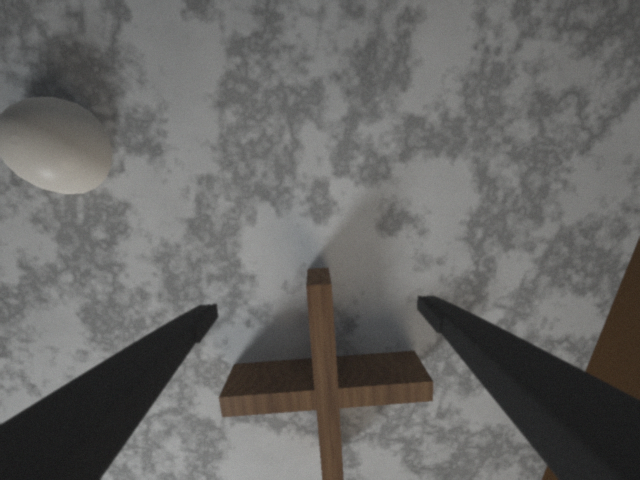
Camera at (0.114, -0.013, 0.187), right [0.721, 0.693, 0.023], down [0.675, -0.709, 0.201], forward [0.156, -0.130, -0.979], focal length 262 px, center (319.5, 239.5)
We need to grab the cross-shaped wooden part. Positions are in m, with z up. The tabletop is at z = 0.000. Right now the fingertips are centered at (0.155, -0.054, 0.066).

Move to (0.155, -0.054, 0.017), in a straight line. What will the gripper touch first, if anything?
Nothing

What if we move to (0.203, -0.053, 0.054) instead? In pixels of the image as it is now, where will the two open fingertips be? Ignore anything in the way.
(293, 352) and (465, 345)
